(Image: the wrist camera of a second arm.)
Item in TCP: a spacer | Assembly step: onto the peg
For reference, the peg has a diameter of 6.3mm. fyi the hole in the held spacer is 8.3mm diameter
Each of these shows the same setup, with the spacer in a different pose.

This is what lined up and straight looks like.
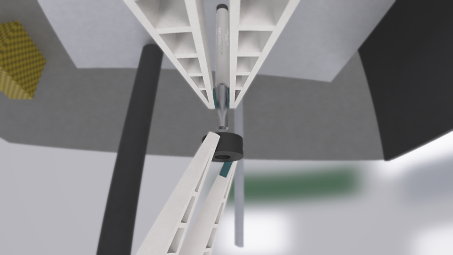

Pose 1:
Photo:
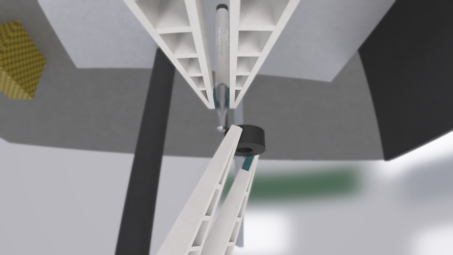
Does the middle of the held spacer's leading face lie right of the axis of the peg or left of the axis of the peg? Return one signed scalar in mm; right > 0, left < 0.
11.7
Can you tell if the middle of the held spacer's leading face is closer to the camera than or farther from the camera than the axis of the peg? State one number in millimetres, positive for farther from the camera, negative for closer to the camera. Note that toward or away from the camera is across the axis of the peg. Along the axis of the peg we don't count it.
0.5
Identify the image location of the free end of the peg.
x=222, y=130

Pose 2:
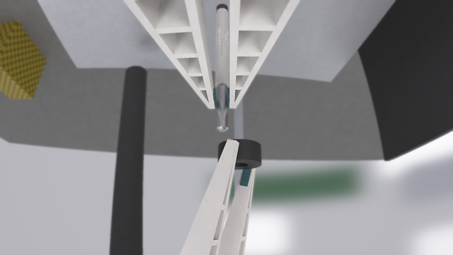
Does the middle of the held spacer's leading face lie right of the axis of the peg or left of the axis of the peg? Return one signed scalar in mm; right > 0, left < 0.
8.8
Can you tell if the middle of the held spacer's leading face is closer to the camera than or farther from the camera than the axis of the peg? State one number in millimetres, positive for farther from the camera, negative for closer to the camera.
-4.7
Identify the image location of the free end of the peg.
x=222, y=130

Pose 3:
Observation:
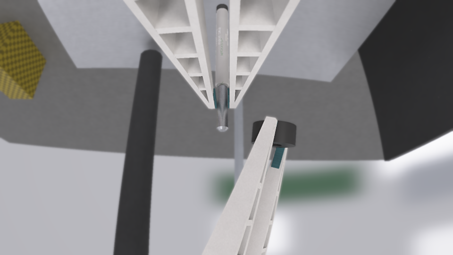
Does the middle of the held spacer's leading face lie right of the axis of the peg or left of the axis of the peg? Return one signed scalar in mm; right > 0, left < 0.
26.7
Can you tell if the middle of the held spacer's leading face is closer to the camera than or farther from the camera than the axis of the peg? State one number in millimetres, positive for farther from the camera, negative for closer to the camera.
-10.8
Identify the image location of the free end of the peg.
x=222, y=130

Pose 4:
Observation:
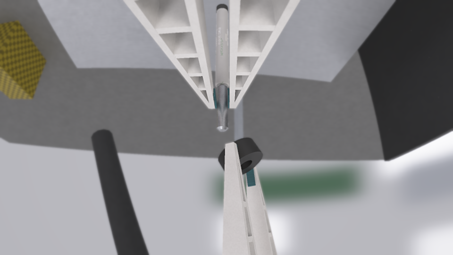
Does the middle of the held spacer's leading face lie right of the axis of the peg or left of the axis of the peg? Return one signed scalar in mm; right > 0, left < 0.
6.9
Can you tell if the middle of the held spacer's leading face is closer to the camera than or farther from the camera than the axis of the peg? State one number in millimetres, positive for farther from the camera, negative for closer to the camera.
2.3
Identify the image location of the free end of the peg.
x=222, y=130

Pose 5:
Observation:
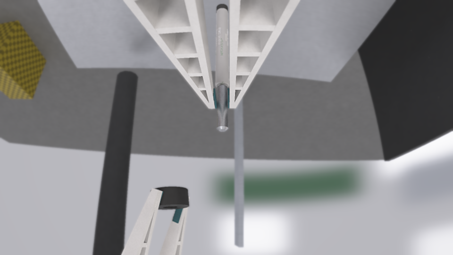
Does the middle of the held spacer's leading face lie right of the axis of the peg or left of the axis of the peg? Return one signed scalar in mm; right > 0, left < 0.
-28.3
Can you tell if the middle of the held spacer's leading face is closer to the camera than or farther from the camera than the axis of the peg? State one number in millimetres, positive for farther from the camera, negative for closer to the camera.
18.6
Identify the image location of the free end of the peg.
x=222, y=130

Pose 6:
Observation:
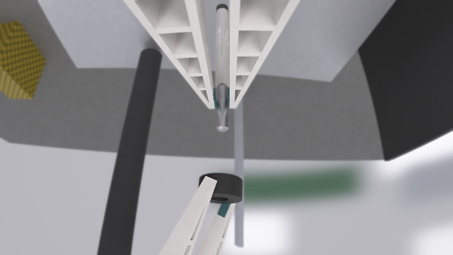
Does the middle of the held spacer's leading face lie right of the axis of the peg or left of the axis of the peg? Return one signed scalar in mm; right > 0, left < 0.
-0.9
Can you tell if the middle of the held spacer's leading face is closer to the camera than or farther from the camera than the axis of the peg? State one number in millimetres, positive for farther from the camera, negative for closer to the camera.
-2.1
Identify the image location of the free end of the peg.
x=222, y=130

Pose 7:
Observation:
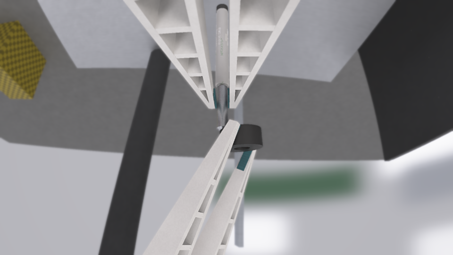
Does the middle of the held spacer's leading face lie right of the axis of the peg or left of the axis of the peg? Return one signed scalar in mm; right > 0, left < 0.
9.4
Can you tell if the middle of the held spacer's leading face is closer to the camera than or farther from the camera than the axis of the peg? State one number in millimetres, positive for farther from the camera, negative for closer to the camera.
-4.4
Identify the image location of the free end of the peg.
x=222, y=130
